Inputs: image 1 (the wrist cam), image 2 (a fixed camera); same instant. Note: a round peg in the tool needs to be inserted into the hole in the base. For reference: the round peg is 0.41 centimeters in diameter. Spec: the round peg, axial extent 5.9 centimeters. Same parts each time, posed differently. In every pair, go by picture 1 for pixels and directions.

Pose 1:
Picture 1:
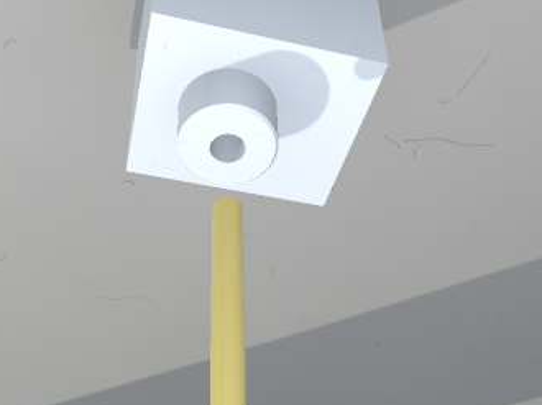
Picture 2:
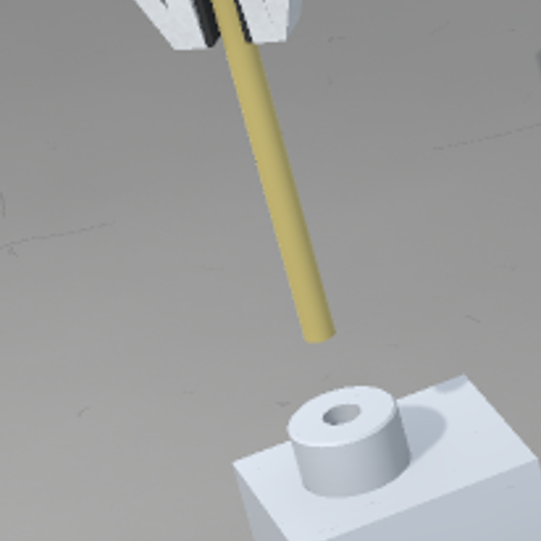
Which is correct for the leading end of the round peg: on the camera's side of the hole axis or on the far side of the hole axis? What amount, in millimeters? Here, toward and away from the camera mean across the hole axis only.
0 mm
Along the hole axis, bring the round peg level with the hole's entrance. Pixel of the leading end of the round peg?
[227, 148]

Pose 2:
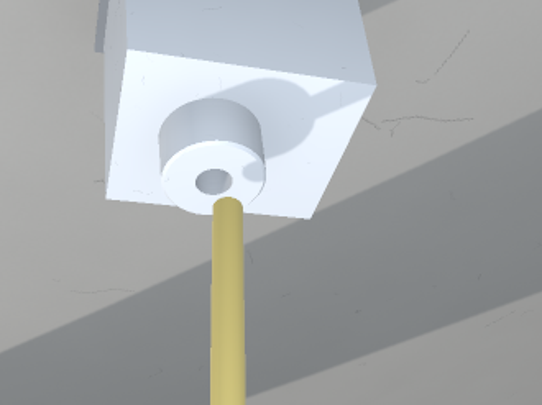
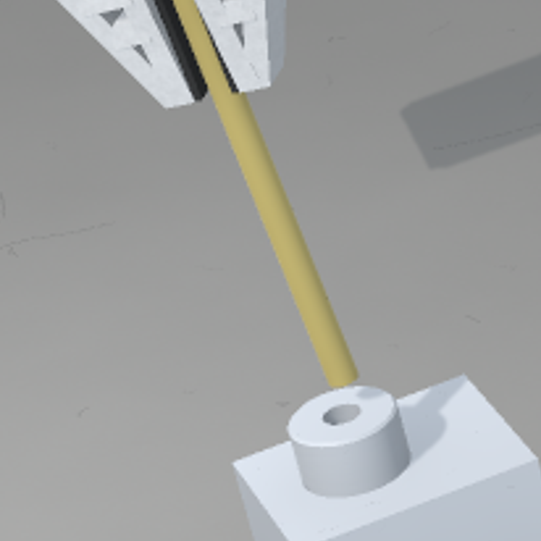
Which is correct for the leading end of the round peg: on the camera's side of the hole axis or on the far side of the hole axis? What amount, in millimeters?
0 mm
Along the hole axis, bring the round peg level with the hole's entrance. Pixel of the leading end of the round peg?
[225, 182]
